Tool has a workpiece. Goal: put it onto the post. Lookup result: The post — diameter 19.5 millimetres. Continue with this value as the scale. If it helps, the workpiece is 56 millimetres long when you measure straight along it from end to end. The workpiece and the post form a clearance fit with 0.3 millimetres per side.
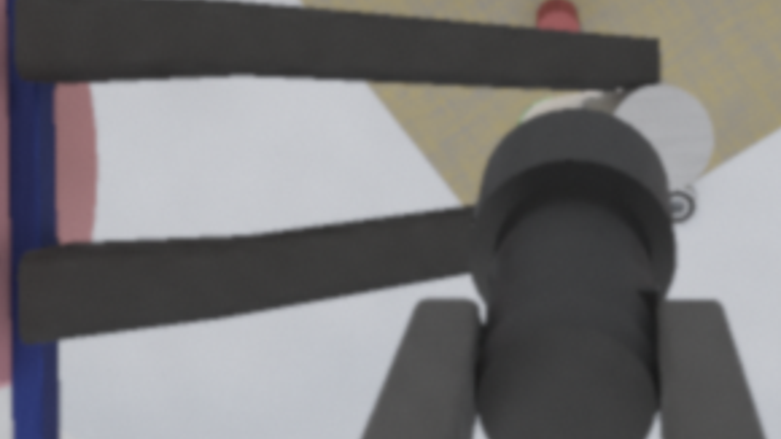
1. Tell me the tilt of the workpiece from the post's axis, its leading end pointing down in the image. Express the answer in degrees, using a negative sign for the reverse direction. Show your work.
Leading end at [575, 195]
50 mm back along its center line: [567, 377]
If it were straight, that would be at [646, 216]
The difference has a component of 163.9 px down in the image
At about 8.8 px/mm, that's 163.9 / 8.8 = 18.6 mm
Its back end leans asin(18.6 / 50) = 22° that way, so its leading end points up in the image
Answer: -22
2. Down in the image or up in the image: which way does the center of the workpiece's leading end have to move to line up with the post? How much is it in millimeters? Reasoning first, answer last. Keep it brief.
Leading end at [575, 195], post at [661, 138]
Gap along the axis ≈ 31.8 mm
Pushed straight on, it lands at [545, 187]
Its miss has a component of 47.9 px down in the image
Scale that way ≈ 5.6 px/mm
Offset = 47.9 / 5.6 = 8.6 mm
Answer: 8.6 mm up
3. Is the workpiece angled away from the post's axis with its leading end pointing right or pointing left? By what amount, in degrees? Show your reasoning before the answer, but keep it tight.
Leading end at [575, 195]
50 mm back along its center line: [567, 377]
If it were straight, that would be at [646, 216]
The difference has a component of 72.0 px left
At about 8.54 px/mm, that's 72.0 / 8.54 = 8.4 mm
Its back end leans asin(8.4 / 50) = 10° that way, so its leading end points right
Answer: 10° right
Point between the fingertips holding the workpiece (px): [569, 345]
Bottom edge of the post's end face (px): [661, 192]
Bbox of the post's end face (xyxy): [608, 85, 713, 192]
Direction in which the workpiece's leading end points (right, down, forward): [0.00, -0.30, 0.95]
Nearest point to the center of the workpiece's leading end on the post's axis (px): [708, 139]
